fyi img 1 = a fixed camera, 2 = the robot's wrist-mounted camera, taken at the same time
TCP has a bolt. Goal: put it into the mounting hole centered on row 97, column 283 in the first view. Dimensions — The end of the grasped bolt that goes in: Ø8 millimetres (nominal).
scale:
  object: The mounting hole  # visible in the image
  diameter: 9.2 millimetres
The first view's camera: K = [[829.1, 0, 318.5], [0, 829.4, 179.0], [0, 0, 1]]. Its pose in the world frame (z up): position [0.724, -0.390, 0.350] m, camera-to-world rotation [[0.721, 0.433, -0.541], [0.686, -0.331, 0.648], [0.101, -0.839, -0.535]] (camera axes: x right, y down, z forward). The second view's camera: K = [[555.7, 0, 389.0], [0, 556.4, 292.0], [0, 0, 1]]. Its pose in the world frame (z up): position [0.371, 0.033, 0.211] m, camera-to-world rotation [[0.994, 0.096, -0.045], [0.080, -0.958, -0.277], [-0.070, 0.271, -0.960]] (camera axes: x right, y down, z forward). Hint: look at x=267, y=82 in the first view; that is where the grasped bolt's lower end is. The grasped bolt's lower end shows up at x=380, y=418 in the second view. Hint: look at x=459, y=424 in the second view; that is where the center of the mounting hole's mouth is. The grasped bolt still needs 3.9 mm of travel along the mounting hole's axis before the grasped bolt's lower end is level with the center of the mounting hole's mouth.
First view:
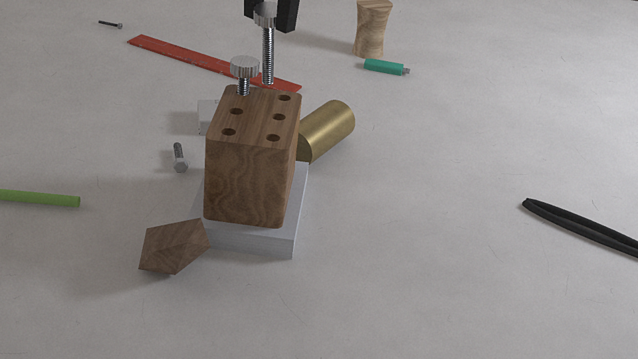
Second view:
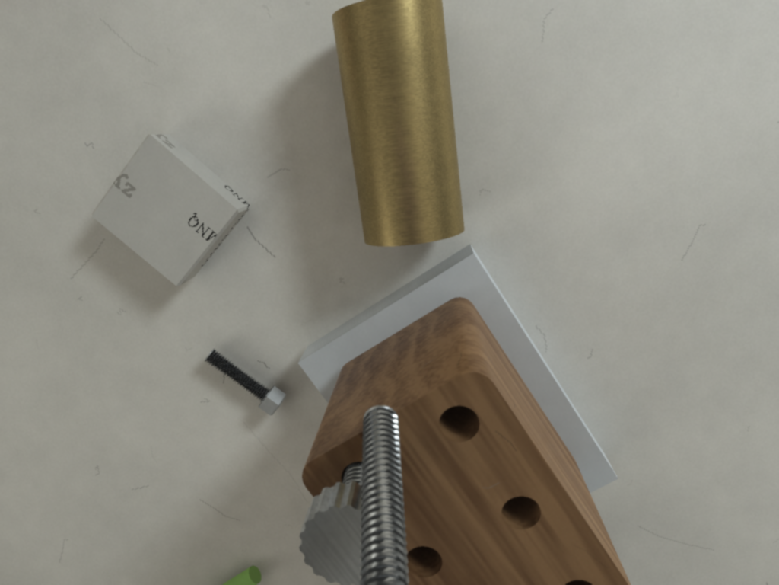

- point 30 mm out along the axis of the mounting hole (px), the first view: x=287, y=56
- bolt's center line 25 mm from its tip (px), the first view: x=268, y=51
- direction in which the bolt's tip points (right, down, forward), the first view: [-0.05, 0.71, 0.70]
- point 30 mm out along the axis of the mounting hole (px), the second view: x=467, y=509
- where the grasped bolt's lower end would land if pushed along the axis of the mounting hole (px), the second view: x=382, y=409
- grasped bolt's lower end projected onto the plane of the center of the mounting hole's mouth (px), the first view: x=267, y=87

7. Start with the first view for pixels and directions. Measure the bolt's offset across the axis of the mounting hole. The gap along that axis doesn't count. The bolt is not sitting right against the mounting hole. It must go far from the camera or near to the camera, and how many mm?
Near to the camera, by 13.3 mm.

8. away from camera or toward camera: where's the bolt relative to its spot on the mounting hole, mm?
away from camera, 13.3 mm

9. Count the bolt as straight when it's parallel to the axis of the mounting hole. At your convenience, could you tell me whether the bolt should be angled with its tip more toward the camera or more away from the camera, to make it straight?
Toward

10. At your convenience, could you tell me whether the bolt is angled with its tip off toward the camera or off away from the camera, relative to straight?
Away

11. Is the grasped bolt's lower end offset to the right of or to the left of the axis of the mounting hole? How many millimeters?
left, 11.7 mm

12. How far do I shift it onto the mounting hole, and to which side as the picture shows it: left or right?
11.7 mm to the right

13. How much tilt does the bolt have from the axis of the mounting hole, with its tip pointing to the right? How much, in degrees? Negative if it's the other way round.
3

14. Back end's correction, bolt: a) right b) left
a

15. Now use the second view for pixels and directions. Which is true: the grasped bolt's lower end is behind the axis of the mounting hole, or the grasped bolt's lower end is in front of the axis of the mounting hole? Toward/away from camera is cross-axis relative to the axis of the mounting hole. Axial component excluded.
in front

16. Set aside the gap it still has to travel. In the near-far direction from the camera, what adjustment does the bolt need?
Move it farther from the camera.
